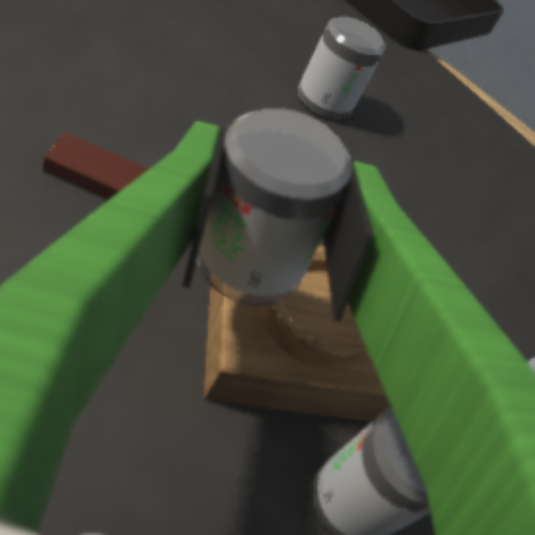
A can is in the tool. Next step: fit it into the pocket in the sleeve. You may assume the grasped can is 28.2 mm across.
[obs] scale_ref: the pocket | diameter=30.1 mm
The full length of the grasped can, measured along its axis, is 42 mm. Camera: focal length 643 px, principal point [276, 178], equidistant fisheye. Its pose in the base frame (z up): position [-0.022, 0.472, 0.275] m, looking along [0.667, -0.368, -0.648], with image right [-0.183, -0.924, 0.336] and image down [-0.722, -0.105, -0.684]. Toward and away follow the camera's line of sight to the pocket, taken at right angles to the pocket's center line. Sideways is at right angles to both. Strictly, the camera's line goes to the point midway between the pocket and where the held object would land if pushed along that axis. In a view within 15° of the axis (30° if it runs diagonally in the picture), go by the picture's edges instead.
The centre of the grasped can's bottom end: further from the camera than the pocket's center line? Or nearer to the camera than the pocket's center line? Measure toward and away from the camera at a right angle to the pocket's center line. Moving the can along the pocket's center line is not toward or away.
nearer
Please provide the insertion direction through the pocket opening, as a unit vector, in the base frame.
[0.00, 0.00, -1.00]
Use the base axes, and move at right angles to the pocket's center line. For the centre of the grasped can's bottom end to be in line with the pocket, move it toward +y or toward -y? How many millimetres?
-y, 30 mm
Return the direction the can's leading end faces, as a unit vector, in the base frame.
[-0.03, -0.09, -1.00]
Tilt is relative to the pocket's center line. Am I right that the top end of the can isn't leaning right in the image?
Yes
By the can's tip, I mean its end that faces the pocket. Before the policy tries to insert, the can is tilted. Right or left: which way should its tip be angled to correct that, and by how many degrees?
Left, 5 degrees
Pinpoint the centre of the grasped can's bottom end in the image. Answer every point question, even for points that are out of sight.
[249, 264]
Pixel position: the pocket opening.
[331, 296]
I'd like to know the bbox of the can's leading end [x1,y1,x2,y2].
[203, 229, 294, 303]
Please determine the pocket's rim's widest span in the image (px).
102 px
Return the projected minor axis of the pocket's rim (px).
75 px
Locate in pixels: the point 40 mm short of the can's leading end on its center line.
[290, 150]
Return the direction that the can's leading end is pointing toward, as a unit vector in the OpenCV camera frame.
[-0.25, 0.71, 0.66]
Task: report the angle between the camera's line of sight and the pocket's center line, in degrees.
43°
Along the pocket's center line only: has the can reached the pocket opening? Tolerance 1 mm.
no
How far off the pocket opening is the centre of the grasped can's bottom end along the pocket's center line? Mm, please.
13 mm
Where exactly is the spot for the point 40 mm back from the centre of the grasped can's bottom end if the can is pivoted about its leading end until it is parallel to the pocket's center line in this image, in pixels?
[306, 154]
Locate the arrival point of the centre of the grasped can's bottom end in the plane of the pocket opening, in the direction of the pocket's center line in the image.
[234, 293]
